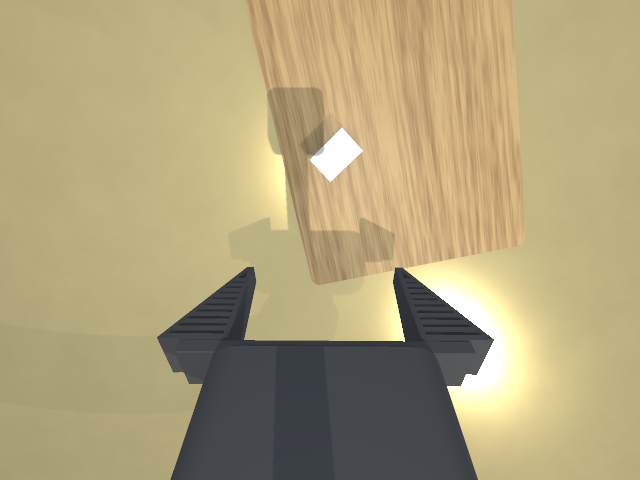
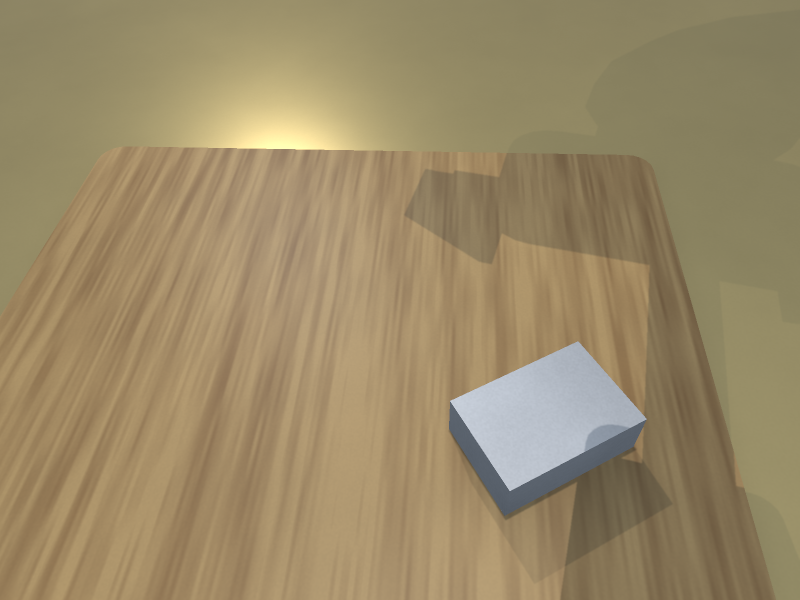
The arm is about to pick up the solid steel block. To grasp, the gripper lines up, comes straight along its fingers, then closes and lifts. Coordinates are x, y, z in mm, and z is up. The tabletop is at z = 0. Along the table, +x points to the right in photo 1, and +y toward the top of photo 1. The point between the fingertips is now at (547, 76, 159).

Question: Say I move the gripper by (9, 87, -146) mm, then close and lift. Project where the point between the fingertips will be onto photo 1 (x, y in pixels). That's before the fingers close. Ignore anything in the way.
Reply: (334, 129)

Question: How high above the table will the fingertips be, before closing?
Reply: 13 mm

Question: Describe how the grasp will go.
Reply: It slips out as the fingers close.
